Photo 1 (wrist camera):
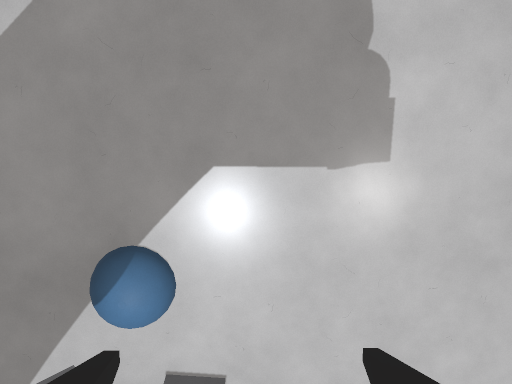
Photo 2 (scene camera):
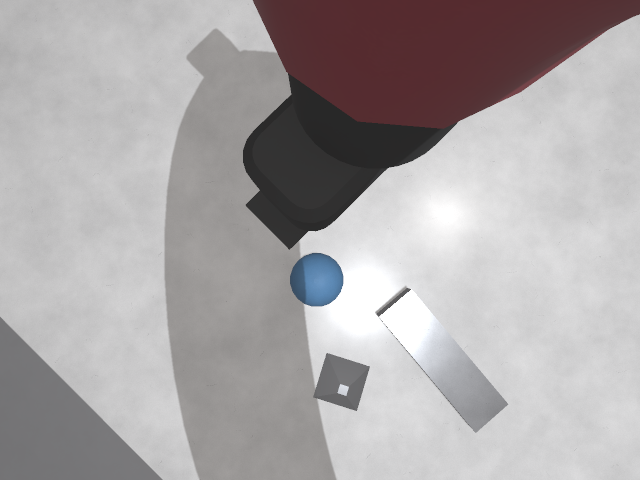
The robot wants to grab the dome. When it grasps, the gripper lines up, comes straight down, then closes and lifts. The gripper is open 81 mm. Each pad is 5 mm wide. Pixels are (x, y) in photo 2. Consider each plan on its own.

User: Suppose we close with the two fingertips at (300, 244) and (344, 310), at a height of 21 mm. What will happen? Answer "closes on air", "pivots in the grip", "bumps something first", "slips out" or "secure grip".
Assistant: slips out

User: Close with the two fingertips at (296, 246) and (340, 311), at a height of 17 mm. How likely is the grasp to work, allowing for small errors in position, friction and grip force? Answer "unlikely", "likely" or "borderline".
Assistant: borderline

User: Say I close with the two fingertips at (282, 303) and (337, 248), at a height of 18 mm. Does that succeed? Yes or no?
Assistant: No

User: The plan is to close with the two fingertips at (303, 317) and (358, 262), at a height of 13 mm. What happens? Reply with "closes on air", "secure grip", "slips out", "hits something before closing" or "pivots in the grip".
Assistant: slips out

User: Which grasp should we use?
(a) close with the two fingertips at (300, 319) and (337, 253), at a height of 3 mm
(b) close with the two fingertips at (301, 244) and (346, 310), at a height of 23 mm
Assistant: (a)
